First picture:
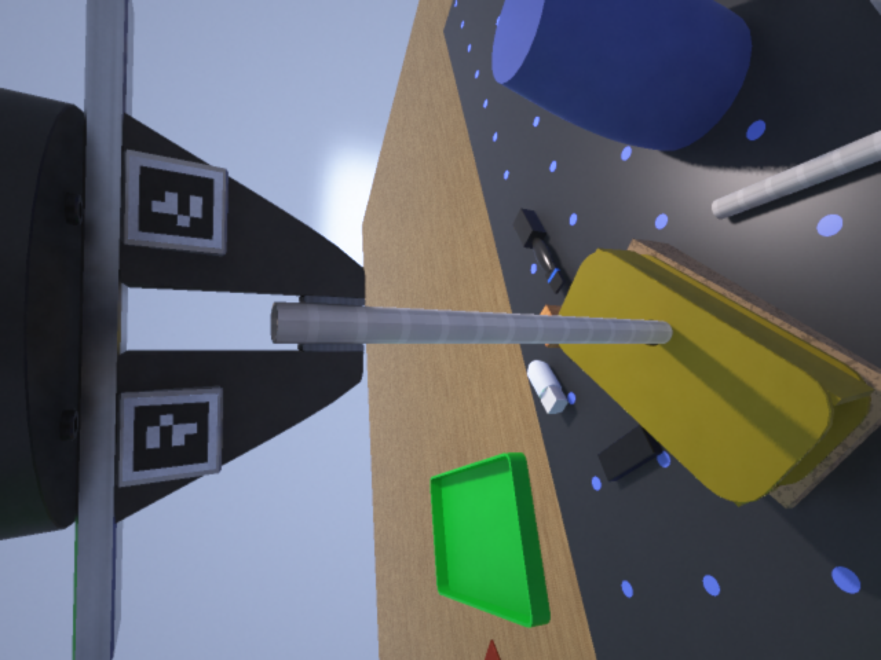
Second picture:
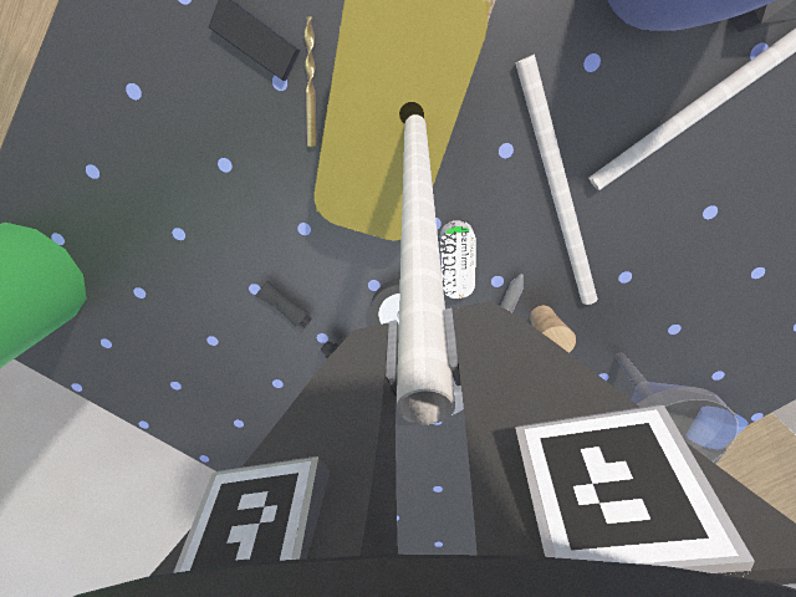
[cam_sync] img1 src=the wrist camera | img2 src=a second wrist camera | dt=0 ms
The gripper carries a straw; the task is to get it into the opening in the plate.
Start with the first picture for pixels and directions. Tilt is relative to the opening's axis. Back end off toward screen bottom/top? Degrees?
Toward screen top, 3.1°
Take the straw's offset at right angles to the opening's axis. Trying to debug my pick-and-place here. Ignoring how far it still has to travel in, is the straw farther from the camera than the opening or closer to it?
Closer
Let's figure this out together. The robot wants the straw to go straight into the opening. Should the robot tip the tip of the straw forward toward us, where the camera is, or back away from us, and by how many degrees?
Forward toward us, 2.6 degrees.
